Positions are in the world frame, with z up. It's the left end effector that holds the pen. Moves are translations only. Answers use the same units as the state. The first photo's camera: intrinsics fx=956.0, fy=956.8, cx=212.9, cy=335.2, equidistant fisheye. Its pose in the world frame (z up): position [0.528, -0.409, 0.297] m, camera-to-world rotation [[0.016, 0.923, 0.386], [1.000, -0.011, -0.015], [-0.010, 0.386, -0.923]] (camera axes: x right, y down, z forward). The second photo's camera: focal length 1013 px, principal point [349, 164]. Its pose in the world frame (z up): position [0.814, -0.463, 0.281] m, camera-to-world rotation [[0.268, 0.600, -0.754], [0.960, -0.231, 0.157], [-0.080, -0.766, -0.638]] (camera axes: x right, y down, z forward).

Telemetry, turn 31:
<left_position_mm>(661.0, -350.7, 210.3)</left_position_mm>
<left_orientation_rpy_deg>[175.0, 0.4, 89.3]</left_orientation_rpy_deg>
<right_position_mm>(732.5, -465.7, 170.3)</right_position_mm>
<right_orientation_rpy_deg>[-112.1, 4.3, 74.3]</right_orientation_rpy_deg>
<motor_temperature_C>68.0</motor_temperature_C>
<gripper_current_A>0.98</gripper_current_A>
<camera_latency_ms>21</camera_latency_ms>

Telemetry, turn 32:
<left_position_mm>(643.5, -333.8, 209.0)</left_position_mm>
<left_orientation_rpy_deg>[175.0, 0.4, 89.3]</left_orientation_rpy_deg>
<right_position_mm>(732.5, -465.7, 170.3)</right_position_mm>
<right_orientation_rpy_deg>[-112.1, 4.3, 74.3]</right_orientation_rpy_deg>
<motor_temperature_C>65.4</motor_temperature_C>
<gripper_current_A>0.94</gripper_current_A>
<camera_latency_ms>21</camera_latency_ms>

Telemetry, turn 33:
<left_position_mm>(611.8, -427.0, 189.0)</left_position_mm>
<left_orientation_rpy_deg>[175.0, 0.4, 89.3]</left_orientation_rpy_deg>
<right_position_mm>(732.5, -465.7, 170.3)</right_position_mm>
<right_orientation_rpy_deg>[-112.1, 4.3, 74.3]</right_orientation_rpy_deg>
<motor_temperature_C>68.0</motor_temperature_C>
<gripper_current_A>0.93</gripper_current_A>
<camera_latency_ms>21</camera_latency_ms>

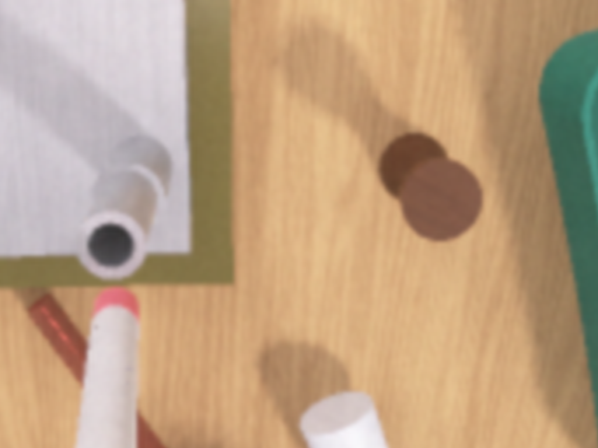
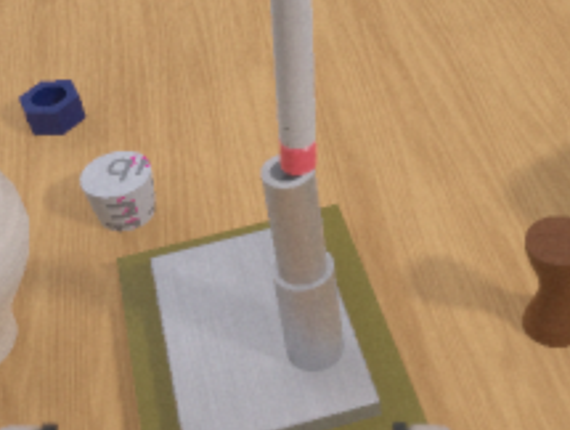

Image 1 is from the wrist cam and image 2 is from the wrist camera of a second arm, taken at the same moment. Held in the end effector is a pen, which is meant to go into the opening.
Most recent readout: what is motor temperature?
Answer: 68.0 C
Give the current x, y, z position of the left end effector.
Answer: (611.8, -427.0, 189.0)
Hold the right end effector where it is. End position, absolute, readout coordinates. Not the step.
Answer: (732.5, -465.7, 170.3)
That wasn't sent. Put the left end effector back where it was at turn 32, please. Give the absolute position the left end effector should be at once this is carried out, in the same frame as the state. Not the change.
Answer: (643.5, -333.8, 209.0)
